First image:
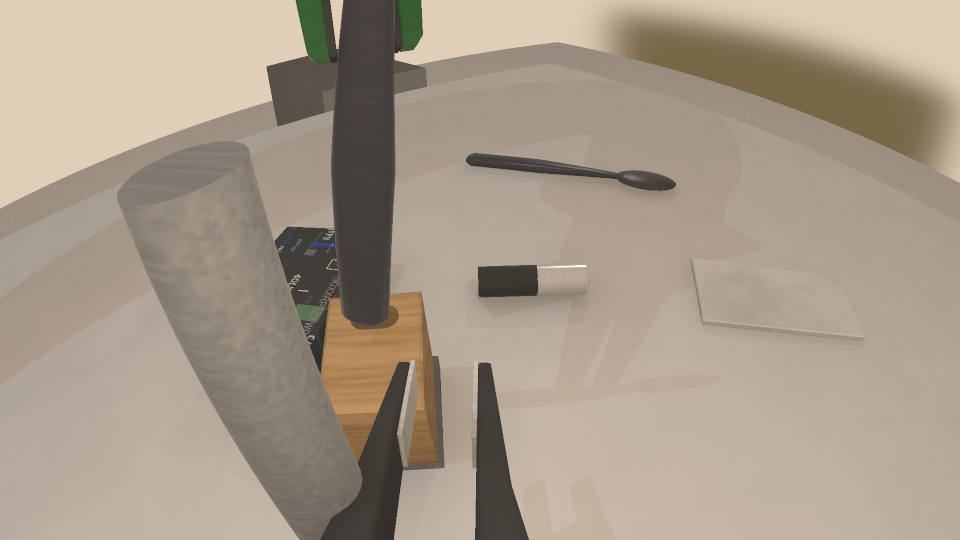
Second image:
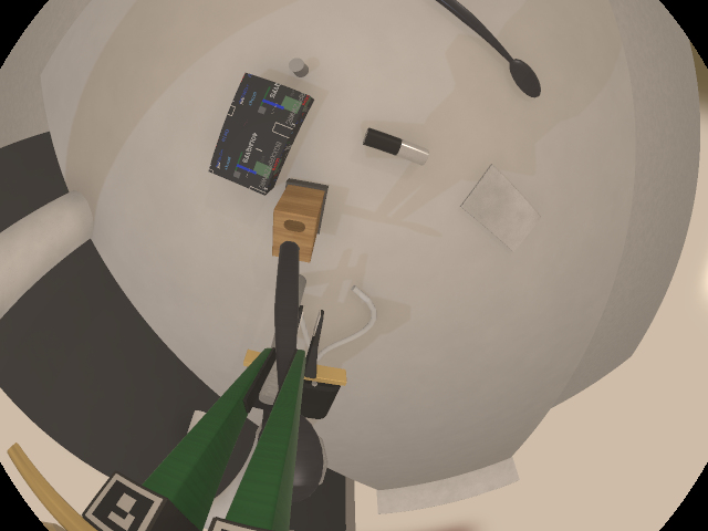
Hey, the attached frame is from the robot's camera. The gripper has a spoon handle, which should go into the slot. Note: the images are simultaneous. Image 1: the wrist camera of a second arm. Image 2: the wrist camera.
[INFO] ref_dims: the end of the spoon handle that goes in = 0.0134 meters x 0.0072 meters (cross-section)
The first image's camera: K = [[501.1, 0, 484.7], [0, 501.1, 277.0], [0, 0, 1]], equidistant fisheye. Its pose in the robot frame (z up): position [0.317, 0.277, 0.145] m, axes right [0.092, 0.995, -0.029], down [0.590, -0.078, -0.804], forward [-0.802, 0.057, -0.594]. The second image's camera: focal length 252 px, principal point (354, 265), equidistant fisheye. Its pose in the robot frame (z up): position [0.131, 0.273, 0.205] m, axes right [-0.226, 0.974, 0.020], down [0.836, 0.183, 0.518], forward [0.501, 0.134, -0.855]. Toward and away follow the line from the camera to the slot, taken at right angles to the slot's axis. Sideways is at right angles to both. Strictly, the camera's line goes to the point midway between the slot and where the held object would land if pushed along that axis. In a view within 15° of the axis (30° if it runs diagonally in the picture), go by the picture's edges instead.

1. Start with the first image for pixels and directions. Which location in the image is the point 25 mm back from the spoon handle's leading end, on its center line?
(363, 259)
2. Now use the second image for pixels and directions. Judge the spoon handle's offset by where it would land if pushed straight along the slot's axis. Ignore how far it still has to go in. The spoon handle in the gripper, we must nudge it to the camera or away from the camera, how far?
To the camera, 8.0 mm.
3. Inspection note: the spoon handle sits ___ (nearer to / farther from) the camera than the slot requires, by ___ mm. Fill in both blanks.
Farther from, 8.0 mm
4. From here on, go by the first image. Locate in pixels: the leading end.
(365, 319)
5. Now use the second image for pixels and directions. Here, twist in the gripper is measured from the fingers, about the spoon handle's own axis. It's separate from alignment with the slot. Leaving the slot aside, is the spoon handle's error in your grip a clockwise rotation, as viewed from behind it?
Yes
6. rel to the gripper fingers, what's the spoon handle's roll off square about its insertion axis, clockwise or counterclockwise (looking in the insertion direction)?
clockwise
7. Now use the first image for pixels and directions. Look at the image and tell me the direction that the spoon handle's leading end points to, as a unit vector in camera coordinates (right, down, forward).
[-0.17, 0.64, 0.75]
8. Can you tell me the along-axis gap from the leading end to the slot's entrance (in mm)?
9.5
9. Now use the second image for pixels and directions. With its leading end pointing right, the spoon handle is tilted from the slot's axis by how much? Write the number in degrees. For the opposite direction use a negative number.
-10
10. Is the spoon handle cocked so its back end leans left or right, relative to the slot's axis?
Right
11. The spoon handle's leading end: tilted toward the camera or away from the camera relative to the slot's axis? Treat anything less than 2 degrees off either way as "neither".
neither
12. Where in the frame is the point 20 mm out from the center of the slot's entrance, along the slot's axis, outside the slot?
(287, 244)
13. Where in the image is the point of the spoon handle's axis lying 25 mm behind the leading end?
(288, 271)
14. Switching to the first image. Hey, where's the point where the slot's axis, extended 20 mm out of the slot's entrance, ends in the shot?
(361, 272)
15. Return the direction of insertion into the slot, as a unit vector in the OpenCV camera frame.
[0.01, 0.67, 0.75]
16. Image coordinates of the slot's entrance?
(374, 317)
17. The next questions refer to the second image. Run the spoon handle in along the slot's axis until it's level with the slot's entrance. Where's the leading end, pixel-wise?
(292, 235)
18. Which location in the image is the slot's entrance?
(294, 226)
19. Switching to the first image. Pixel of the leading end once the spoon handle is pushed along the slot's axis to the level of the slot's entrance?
(371, 338)
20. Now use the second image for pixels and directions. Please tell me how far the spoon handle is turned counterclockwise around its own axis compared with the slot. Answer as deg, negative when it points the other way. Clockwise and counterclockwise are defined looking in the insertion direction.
-6
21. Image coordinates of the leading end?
(289, 243)
